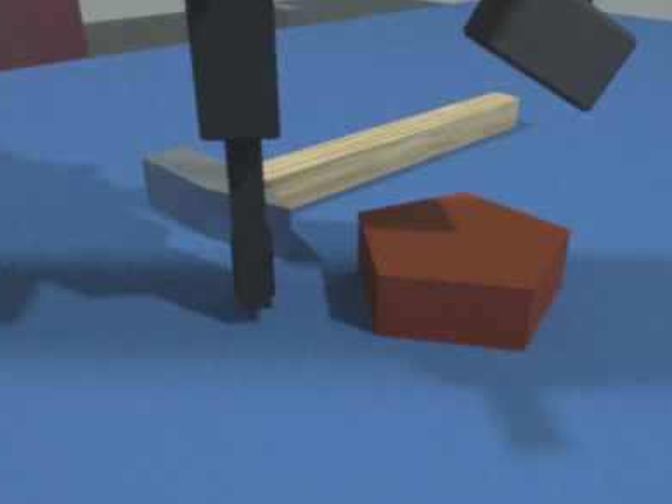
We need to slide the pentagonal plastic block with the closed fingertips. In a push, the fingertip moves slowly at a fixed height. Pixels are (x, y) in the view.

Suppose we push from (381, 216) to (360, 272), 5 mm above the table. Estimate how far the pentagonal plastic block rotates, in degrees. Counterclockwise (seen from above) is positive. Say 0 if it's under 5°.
34
